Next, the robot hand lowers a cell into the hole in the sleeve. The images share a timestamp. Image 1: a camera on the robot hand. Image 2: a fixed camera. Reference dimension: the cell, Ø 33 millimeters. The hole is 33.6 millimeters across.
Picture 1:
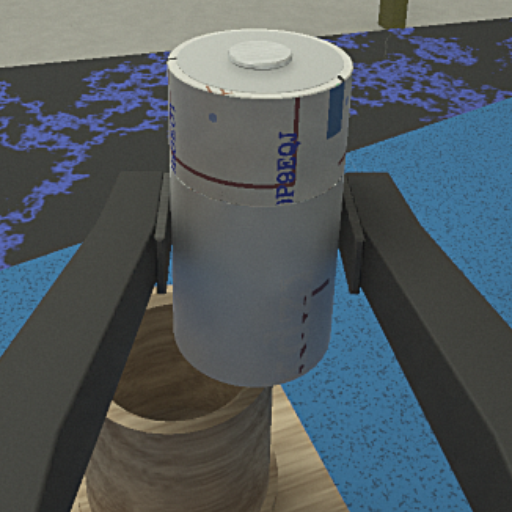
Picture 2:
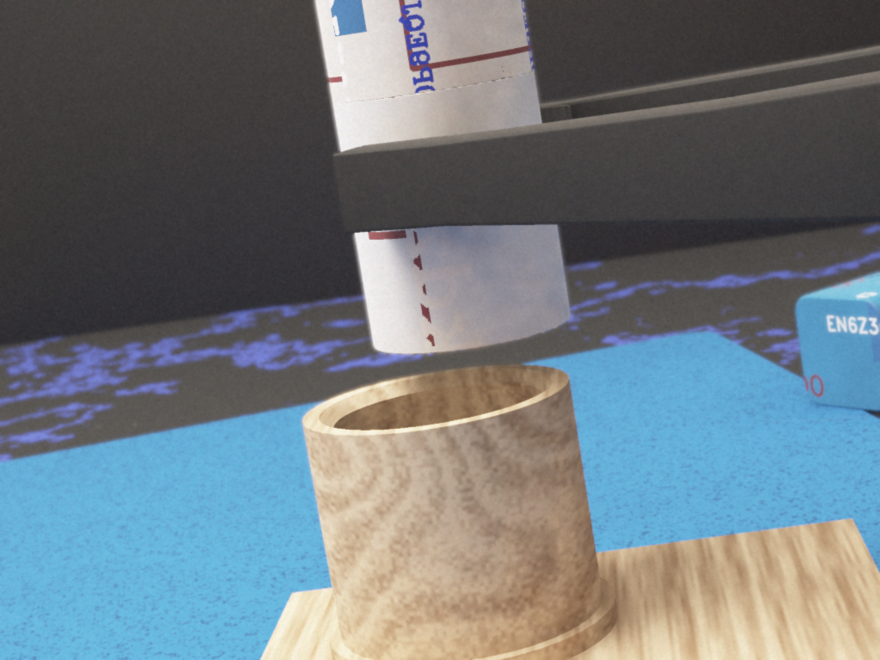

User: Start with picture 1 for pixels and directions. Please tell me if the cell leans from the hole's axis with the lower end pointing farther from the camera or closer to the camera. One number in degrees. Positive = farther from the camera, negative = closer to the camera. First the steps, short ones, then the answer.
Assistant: If it were straight, the cell would be seen about 48° from end-on
It's seen about 48° from end-on
Its top leans 48 - 48 = 0°
Final answer: 0
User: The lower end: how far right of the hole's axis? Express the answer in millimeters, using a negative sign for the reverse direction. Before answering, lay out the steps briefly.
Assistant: Lower end at (251, 326), hole at (175, 349)
Gap along the axis ≈ 6.9 mm
Pushed straight in, it lands at (251, 352)
Its miss has a component of 76.0 px right
Scale that way ≈ 4.65 px/mm
Offset = 76.0 / 4.65 = 16.3 mm
Final answer: 16.3
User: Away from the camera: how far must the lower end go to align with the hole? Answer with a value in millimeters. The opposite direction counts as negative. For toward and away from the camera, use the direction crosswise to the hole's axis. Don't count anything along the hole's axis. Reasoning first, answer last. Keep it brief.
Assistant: Picture 1: lower end at (251, 326), hole at (175, 349)
Picture 2: lower end at (472, 331), hole at (435, 397)
Let g be the gap along the axis, d the offset away from picture 1's camera, and s the offset to the right in picture 1
s ≈ 16.3 mm
In picture 1 it looks 3.6 mm out along the axis: 0.72 g + 0.69 d - 0.05 s = 3.6
In picture 2 it looks 7.8 mm across the axis (right is positive): -0.9 d + 0.43 s = 7.8
Solving: g = 7.0 mm, d = -0.9 mm
Final answer: 0.9
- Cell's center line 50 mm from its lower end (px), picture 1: (258, 113)
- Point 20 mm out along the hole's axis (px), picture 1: (173, 273)
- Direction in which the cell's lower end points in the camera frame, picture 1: [-0.01, 0.92, 0.38]
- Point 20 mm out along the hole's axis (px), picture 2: (414, 274)
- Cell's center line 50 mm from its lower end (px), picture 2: (424, 29)
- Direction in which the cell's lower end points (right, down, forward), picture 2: [0.16, 0.97, 0.17]
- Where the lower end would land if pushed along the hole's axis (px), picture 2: (479, 372)
